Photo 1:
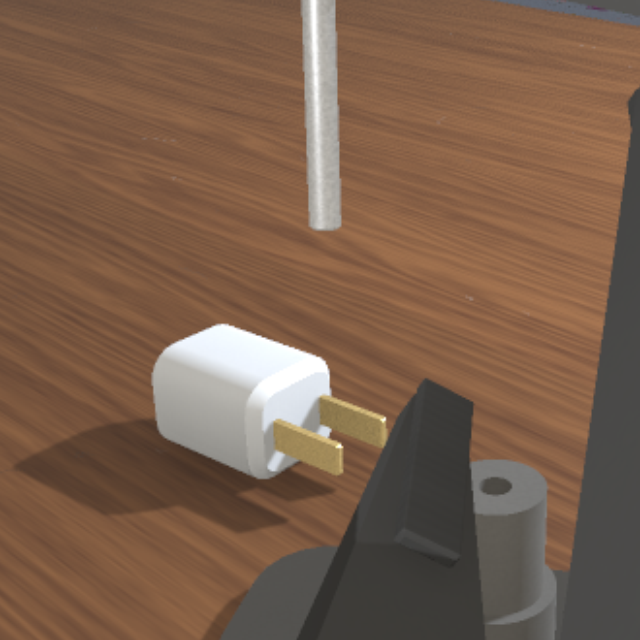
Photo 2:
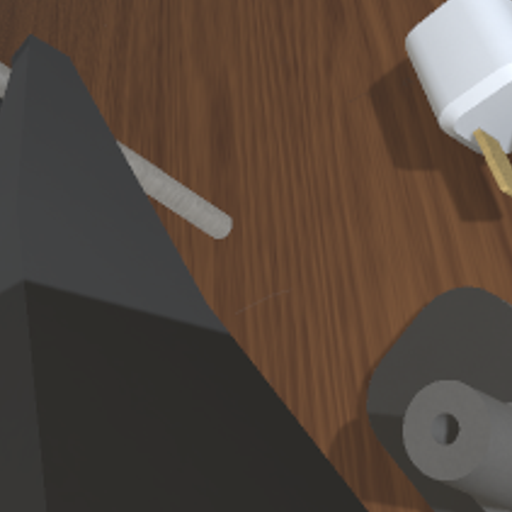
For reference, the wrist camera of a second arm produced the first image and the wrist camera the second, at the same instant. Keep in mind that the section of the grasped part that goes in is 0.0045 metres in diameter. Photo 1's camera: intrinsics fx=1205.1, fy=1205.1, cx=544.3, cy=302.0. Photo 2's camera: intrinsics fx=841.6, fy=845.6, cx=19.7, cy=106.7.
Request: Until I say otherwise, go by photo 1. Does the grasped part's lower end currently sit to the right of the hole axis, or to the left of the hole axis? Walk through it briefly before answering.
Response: Leading end at (325, 227), hole at (495, 486)
Gap along the axis ≈ 36.9 mm
Pushed straight in, it lands at (335, 450)
Its miss has a component of 159.2 px left
Scale that way ≈ 6.57 px/mm
Offset = 159.2 / 6.57 = 24.2 mm
So: left
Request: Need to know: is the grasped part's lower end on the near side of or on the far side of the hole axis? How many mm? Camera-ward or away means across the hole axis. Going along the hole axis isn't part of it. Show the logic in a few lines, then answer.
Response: Photo 1: leading end at (325, 227), hole at (495, 486)
Photo 2: leading end at (224, 228), hole at (444, 428)
Let g be the gap along the axis, d the offset away from photo 1's camera, and s the offset to the right in photo 1
s ≈ -24.2 mm
In photo 1 it looks 36.7 mm out along the axis: 0.85 g + 0.53 d + 0.04 s = 36.7
In photo 2 it looks -15.0 mm across the axis (down is positive): -0.99 d + 0.12 s = -15.0
Solving: g = 36.7 mm, d = 12.2 mm
So: far side, 12.2 mm
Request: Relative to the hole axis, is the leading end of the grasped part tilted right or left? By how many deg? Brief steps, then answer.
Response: Leading end at (325, 227)
20 mm back along its center line: (321, 88)
If it were straight, that would be at (319, 91)
The difference has a component of 1.1 px right
At about 7.31 px/mm, that's 1.1 / 7.31 = 0.2 mm
Its back end leans asin(0.2 / 20) = 1° that way, so its leading end points left
So: left, 1 degree
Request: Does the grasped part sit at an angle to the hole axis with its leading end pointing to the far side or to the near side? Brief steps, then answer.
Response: If it were straight, the grasped part would be seen about 70° from end-on
It's seen about 76° from end-on
Its back end leans 76 - 70 = 6° to the far side, so its leading end points to the near side
So: near side
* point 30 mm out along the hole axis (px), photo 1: (498, 302)
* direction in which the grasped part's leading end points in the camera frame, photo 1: [-0.03, 0.95, 0.31]
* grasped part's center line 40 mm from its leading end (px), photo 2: (43, 108)
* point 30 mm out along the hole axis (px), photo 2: (309, 365)
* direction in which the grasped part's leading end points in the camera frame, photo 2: [0.79, 0.52, 0.34]
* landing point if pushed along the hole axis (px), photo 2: (373, 305)
